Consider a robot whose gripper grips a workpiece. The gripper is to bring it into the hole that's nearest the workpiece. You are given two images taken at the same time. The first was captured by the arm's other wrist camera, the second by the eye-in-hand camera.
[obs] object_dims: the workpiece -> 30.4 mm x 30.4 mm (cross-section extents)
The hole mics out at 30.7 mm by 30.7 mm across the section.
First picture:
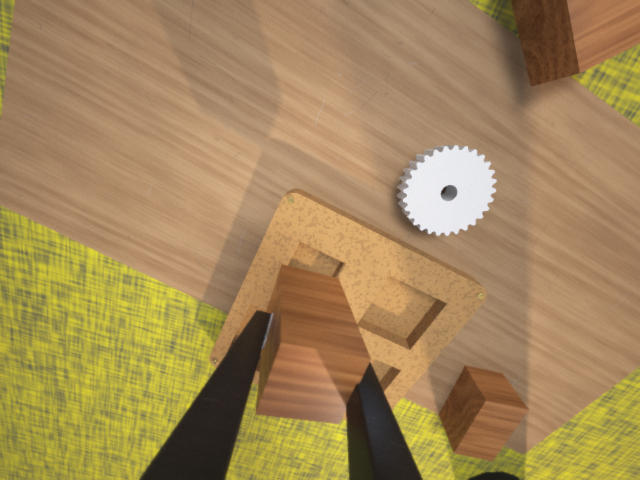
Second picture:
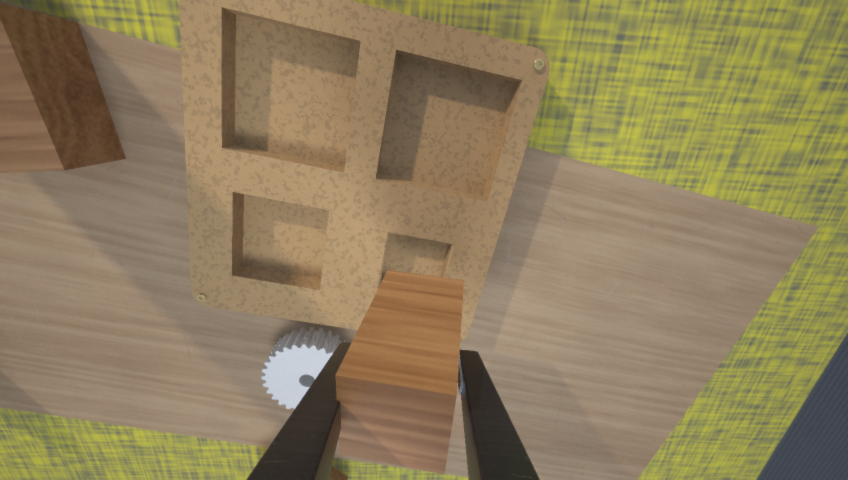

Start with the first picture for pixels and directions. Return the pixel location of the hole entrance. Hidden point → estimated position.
[311, 272]
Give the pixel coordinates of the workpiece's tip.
[301, 296]
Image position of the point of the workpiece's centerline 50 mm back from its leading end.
[311, 374]
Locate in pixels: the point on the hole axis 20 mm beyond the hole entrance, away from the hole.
[308, 289]
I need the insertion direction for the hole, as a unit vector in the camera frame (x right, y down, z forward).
[0.04, -0.34, 0.94]
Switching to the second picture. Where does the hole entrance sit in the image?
[414, 268]
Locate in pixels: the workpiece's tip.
[422, 306]
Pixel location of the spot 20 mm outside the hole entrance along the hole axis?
[414, 288]
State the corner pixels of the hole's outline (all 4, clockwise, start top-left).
[389, 234], [452, 245], [438, 299], [379, 289]
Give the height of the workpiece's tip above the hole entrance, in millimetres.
32.1 mm
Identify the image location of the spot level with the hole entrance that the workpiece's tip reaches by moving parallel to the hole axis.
[421, 271]
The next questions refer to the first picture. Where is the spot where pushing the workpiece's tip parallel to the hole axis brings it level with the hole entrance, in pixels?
[307, 269]
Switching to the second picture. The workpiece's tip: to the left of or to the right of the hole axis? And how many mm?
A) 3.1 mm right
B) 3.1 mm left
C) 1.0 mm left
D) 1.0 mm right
A
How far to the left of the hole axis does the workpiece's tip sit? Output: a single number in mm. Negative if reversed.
-3.1
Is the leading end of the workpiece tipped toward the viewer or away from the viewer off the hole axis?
toward
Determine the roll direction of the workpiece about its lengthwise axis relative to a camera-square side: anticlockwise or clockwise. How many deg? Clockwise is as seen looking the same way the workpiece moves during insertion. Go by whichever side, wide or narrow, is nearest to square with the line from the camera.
anticlockwise, 7°
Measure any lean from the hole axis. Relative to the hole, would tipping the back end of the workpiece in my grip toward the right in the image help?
Yes
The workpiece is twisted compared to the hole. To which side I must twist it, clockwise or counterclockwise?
Clockwise
